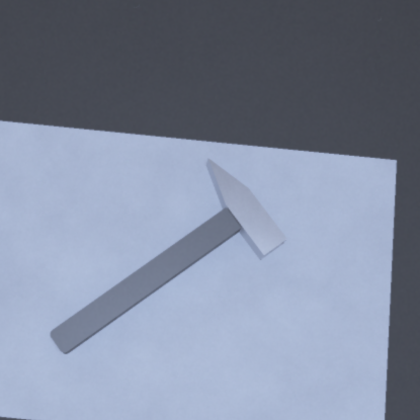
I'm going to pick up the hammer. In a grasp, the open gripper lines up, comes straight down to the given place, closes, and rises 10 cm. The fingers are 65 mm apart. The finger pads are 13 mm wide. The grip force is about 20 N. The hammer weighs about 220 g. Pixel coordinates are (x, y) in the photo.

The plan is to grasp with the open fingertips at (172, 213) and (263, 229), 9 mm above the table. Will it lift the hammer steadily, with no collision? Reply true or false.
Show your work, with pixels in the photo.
Way in: a finger hits the hammer at (269, 218).
Answer: false
